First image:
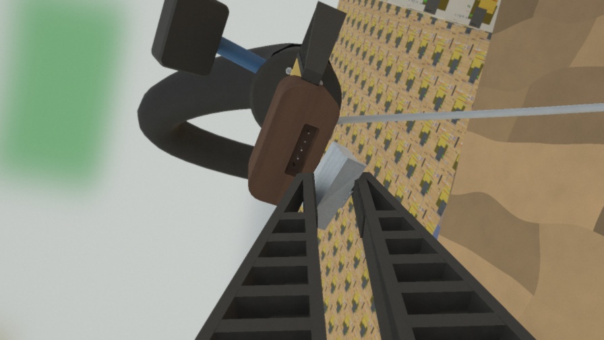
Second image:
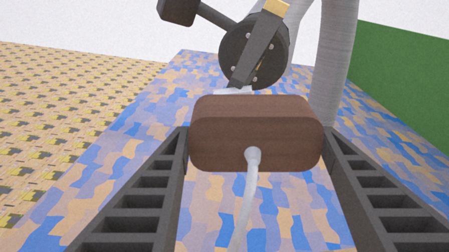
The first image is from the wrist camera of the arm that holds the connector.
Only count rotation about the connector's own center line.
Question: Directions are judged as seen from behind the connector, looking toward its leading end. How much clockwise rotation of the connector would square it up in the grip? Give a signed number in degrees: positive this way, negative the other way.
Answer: -31
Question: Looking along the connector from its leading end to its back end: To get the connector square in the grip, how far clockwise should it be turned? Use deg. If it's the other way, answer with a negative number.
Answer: 31
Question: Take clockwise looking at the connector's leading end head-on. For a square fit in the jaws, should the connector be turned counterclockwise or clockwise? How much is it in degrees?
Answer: 31° clockwise
